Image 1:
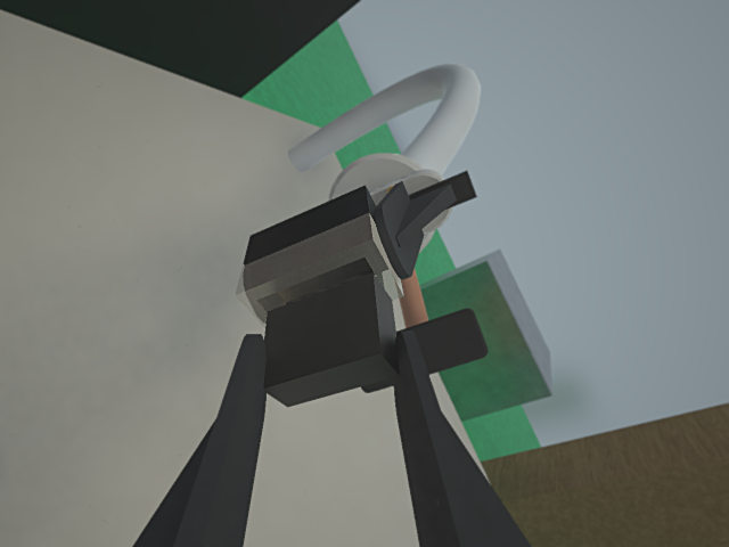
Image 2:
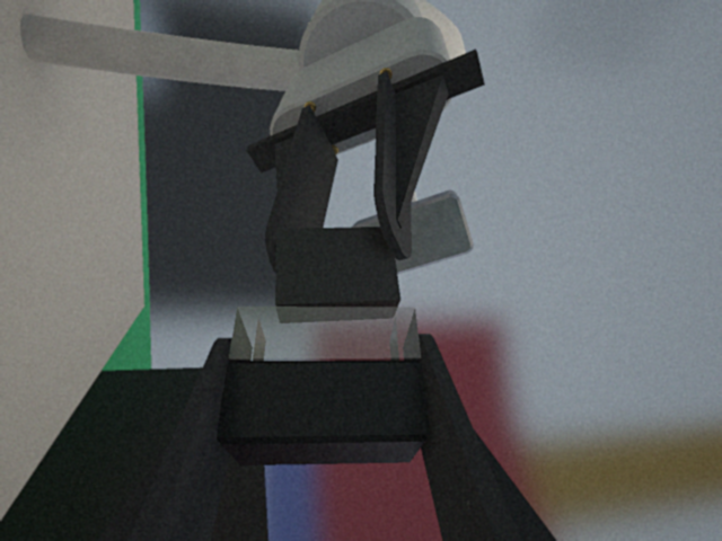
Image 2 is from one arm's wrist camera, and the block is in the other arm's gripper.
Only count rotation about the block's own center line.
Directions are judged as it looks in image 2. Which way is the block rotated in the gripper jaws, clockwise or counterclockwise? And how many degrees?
29° clockwise

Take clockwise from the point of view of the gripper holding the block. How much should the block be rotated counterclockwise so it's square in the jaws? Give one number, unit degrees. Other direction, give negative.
-29
